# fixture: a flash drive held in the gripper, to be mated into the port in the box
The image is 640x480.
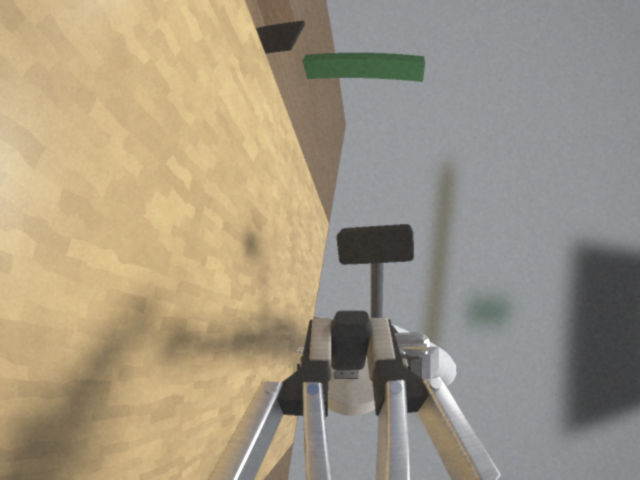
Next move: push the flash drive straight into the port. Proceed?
Yes. It's lined up and straight, so guide it straight in.
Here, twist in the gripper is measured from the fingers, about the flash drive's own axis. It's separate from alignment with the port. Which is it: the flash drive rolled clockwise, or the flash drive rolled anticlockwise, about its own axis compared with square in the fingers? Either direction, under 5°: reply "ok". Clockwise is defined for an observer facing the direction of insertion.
ok
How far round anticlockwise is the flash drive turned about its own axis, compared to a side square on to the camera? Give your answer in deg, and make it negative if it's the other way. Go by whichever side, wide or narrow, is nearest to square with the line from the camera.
7
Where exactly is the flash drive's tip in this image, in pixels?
[346, 374]
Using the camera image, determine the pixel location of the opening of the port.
[346, 375]
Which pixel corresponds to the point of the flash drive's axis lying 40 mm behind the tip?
[351, 328]
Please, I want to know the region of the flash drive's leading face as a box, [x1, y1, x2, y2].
[335, 371, 358, 378]
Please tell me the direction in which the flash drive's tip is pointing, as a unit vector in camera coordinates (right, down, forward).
[0.00, 0.85, 0.52]
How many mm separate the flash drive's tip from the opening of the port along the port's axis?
0.2 mm
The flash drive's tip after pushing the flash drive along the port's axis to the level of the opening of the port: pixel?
[346, 375]
